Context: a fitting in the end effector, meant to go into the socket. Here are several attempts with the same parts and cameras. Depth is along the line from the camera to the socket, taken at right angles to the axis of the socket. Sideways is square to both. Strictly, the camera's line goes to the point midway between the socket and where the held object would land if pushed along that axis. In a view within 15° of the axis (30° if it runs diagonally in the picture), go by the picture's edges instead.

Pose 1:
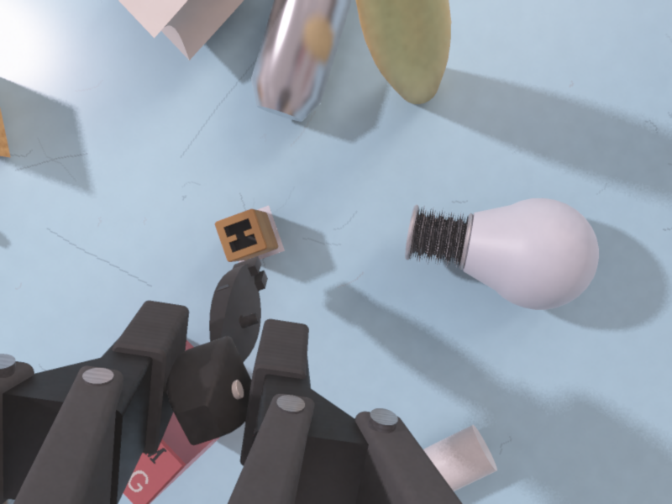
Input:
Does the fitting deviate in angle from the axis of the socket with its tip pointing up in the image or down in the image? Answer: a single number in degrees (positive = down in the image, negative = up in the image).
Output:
-18

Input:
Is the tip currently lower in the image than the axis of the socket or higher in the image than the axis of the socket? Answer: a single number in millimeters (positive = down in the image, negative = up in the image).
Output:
10.5

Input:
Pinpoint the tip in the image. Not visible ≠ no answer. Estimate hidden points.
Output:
(251, 270)

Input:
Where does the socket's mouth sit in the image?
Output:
(240, 235)

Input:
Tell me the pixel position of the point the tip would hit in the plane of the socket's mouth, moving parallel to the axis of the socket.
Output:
(253, 270)

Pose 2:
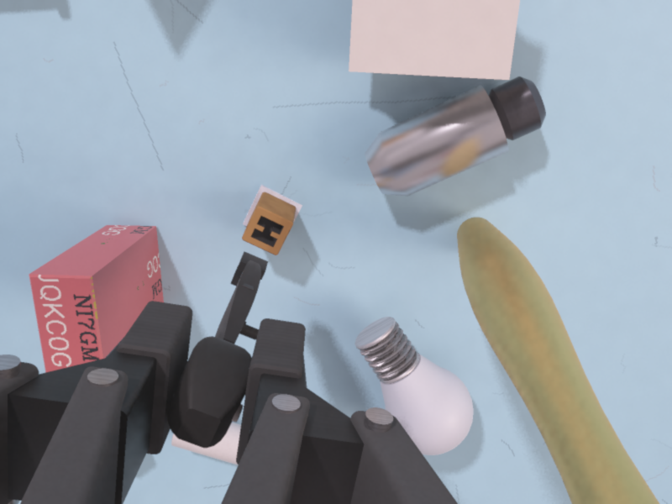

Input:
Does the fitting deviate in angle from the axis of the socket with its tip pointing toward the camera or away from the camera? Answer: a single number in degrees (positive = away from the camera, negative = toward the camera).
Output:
0

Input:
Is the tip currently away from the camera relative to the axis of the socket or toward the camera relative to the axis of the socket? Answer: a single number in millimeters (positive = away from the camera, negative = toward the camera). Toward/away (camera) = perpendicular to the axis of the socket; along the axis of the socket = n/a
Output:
4.7

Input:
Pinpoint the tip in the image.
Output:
(251, 266)

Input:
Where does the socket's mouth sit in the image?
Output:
(267, 231)

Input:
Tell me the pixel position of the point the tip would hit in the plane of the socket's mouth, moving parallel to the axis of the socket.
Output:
(259, 243)

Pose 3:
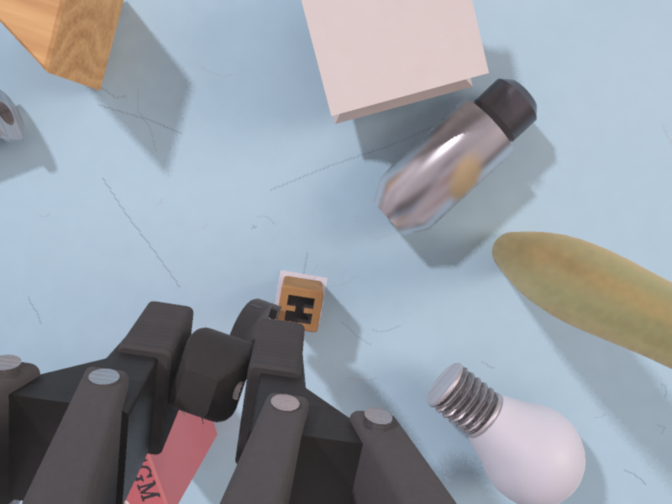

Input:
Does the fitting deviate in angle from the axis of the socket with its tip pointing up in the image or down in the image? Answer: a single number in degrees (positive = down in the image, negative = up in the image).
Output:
3

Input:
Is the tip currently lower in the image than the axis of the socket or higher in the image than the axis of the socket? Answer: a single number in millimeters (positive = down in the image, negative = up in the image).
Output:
0.6

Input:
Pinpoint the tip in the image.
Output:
(266, 313)

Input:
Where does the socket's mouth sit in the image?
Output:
(299, 309)

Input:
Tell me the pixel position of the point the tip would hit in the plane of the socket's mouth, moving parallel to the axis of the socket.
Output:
(266, 311)

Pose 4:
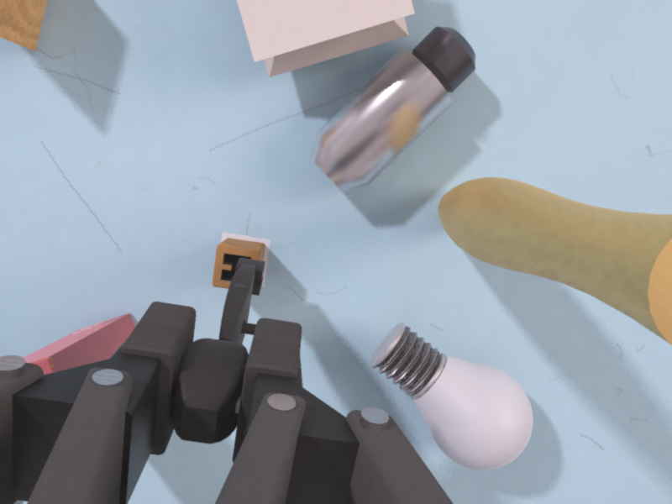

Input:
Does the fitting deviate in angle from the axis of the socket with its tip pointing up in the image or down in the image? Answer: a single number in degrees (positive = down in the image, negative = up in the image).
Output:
-12

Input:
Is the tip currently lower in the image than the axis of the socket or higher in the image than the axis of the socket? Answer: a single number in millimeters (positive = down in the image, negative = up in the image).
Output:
0.5

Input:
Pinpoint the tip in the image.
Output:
(251, 270)

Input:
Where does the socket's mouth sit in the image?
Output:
(235, 268)

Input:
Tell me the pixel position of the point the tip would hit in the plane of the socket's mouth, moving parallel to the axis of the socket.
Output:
(251, 270)

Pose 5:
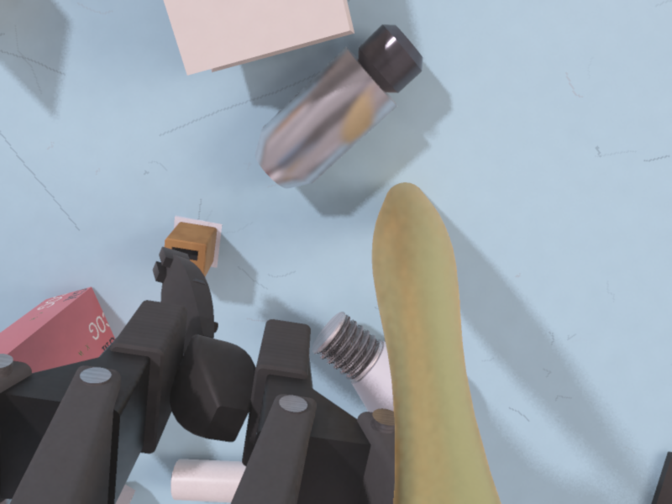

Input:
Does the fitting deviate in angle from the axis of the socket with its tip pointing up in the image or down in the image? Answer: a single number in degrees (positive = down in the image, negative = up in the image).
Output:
-4

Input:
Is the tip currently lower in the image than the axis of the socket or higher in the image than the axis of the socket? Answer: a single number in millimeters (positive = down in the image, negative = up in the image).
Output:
-4.8

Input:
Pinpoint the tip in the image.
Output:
(169, 261)

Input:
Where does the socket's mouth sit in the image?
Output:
(184, 261)

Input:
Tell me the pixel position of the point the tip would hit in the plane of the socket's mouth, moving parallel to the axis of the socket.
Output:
(180, 246)

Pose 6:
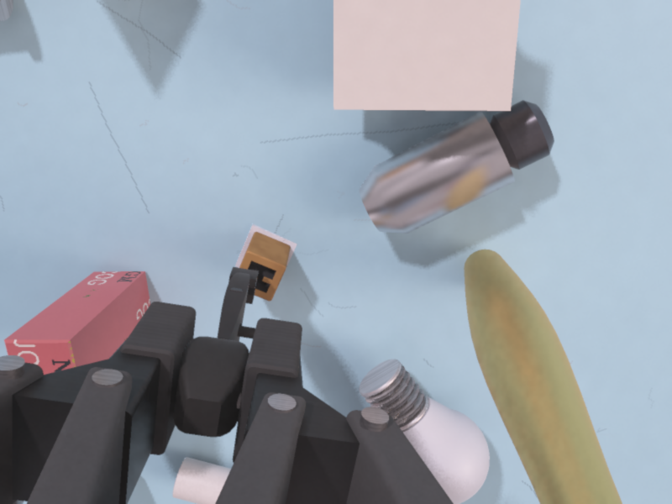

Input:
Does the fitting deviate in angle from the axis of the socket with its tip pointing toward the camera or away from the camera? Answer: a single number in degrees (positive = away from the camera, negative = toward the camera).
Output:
6

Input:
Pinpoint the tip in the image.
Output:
(243, 280)

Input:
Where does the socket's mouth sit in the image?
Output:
(258, 277)

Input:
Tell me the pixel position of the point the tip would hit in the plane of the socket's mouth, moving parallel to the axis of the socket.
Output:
(245, 275)

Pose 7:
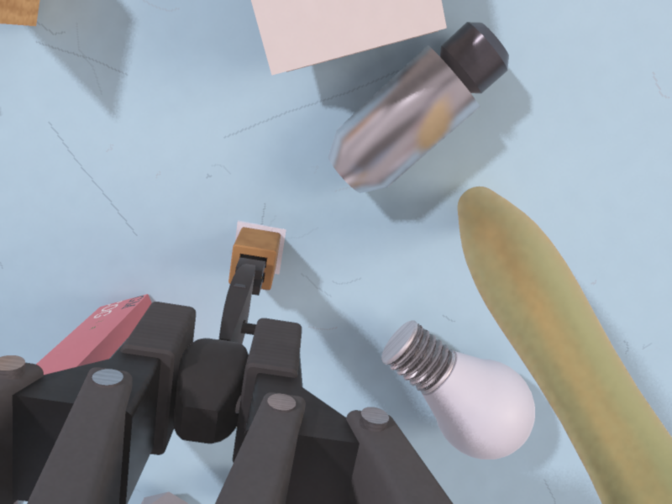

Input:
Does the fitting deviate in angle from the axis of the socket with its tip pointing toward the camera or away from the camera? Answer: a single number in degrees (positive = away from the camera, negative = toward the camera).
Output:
0

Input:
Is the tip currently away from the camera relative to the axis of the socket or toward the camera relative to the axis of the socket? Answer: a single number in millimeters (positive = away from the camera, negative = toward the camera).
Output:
0.0

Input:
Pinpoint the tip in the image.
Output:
(251, 270)

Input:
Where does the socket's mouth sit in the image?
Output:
(252, 268)

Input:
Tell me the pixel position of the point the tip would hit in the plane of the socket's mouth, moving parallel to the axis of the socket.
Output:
(252, 268)

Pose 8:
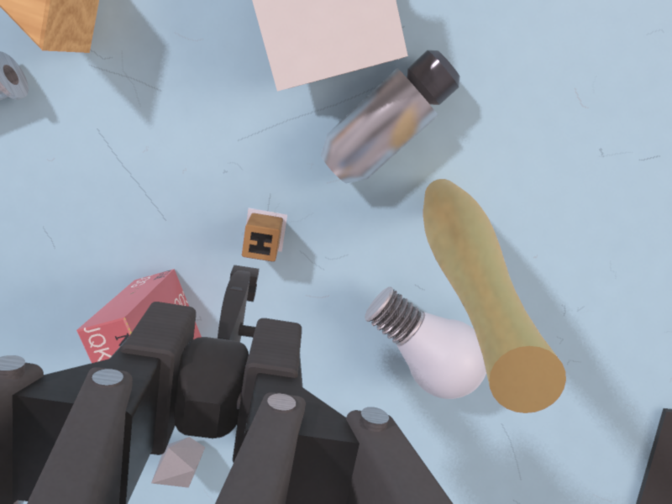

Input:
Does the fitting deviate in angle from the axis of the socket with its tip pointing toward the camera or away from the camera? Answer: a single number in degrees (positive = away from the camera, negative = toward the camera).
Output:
2

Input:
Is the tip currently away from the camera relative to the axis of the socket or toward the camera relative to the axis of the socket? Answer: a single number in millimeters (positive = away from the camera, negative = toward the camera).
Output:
-4.3

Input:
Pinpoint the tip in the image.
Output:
(245, 278)

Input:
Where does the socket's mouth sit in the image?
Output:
(260, 243)

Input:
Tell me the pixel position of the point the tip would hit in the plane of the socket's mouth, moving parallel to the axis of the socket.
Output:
(261, 232)
